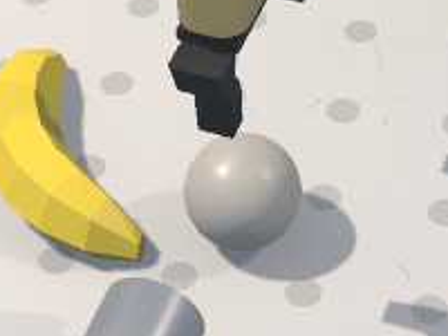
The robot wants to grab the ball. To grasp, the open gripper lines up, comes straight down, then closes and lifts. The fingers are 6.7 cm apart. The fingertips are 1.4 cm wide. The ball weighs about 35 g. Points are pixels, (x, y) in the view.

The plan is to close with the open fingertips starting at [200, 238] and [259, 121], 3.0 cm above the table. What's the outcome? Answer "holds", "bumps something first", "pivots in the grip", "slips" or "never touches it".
holds
